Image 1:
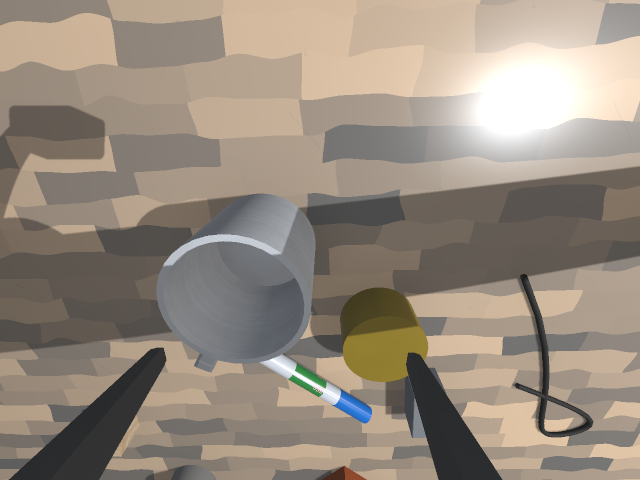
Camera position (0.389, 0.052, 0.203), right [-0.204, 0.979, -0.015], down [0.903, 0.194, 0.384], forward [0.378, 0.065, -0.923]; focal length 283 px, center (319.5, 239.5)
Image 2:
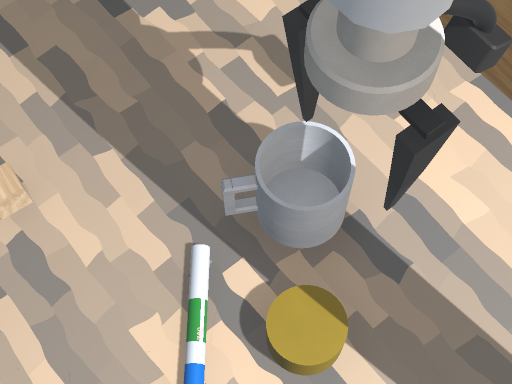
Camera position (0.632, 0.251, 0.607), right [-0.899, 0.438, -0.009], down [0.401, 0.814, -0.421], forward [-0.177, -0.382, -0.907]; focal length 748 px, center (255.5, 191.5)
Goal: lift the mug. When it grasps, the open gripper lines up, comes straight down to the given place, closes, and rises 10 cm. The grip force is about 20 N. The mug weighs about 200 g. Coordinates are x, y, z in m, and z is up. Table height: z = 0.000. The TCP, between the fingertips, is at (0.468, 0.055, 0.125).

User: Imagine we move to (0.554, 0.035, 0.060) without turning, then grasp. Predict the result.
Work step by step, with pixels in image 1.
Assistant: Open fingertips: (184, 371) and (312, 374)
Their height above the table: 0.060 m
Way in: clear.
Between the pads: nothing. They close 0.004 m to the side of it.
Answer: The fingers miss it, and close on air.

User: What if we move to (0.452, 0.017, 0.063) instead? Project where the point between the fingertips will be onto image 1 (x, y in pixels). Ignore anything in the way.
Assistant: (234, 233)

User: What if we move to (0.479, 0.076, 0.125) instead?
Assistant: (336, 387)

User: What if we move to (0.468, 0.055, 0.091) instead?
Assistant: (294, 301)

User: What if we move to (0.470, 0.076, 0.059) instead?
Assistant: (335, 279)

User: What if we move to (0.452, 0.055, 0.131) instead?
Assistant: (291, 332)

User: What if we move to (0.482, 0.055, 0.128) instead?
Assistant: (278, 392)

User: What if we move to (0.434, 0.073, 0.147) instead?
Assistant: (368, 334)
